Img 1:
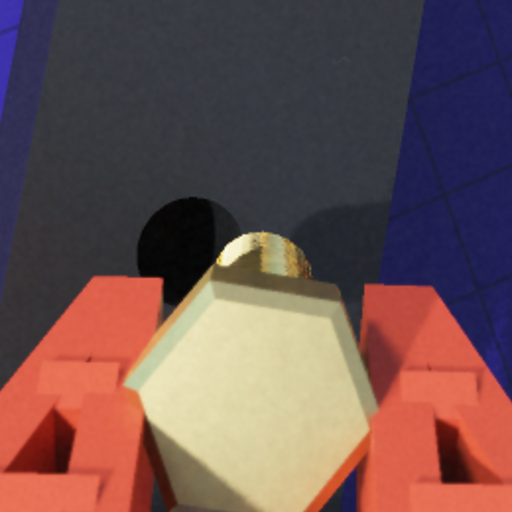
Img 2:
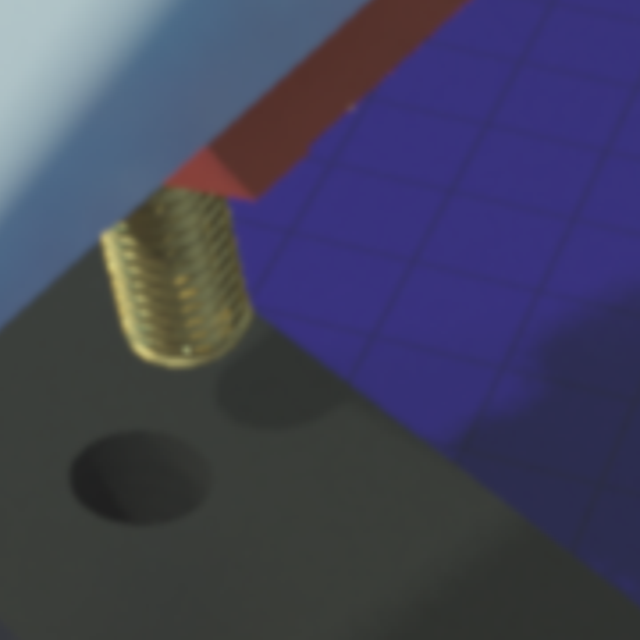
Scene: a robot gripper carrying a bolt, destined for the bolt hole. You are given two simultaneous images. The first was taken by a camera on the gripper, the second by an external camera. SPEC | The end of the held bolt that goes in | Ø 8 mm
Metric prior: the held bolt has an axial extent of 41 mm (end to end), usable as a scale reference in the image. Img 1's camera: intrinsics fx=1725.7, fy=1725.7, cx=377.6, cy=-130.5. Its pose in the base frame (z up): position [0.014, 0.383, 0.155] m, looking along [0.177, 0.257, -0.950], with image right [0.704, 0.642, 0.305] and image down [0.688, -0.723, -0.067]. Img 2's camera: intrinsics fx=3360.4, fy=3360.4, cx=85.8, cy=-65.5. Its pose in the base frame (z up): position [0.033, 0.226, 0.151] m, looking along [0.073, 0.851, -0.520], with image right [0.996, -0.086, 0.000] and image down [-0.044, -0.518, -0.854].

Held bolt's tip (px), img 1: (261, 281)
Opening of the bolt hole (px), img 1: (191, 252)
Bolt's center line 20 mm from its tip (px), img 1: (258, 332)
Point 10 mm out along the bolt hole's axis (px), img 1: (217, 271)
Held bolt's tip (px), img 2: (188, 321)
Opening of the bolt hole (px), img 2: (140, 477)
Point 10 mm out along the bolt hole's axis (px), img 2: (142, 351)
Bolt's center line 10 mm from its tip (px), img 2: (163, 210)
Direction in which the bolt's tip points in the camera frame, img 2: [0.17, 0.73, 0.66]
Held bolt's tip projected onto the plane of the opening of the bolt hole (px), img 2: (185, 457)
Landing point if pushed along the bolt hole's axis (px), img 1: (230, 260)
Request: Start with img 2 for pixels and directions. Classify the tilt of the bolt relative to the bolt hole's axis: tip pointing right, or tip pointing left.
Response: Right
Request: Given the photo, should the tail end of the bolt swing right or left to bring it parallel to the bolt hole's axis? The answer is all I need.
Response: Right
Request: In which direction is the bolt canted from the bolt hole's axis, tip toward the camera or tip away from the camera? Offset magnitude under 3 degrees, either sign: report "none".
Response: Away
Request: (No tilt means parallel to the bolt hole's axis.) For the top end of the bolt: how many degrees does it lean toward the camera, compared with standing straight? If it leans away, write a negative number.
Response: +11°
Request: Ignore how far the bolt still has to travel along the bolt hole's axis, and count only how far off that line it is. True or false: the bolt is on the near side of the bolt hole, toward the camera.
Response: False
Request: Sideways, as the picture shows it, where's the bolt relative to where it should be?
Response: Too far right
